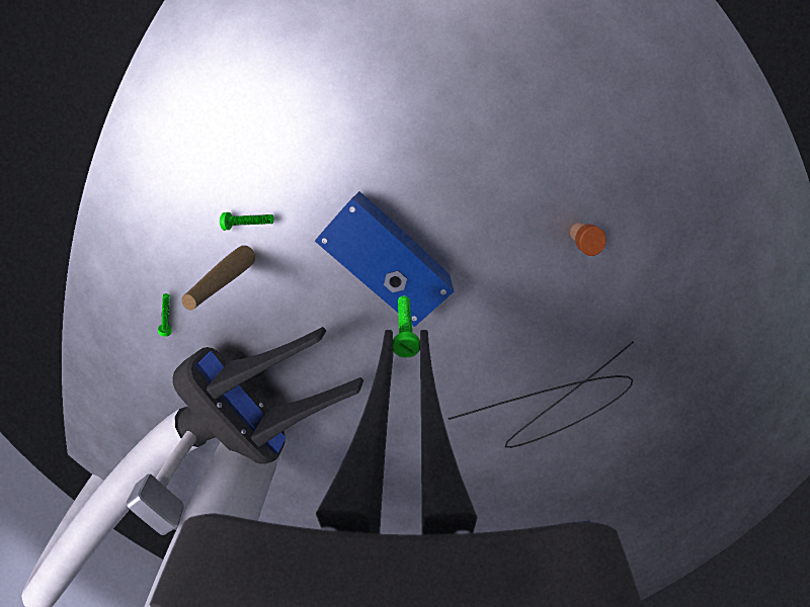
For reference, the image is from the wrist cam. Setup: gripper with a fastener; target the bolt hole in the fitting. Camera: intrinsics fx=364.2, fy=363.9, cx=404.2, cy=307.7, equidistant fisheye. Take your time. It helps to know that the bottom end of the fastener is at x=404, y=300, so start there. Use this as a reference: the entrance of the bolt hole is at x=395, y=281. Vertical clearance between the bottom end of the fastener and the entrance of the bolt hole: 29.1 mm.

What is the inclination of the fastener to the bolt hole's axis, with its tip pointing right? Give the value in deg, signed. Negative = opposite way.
-4
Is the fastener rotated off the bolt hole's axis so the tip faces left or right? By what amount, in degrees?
Left, 4°
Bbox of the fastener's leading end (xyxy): [398, 295, 409, 305]
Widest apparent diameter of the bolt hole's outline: 12 px
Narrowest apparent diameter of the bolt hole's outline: 11 px
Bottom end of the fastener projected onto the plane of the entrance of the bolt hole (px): x=405, y=283
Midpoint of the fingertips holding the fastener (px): x=406, y=341
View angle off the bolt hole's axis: 22°
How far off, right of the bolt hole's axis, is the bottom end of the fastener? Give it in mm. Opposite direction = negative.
7
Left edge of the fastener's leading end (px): x=398, y=300
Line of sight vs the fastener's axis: 35°
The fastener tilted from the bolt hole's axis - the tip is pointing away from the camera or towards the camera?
Towards
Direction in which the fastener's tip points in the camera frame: [-0.03, -0.59, 0.81]
